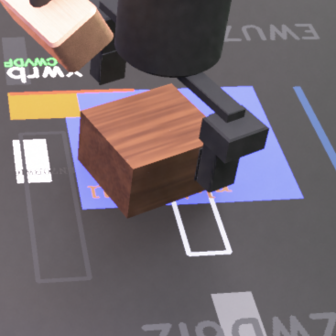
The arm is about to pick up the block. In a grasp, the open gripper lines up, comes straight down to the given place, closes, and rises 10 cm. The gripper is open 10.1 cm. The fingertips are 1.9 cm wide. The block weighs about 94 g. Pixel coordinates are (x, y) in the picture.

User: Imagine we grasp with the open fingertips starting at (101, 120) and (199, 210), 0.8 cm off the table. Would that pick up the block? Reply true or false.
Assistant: true
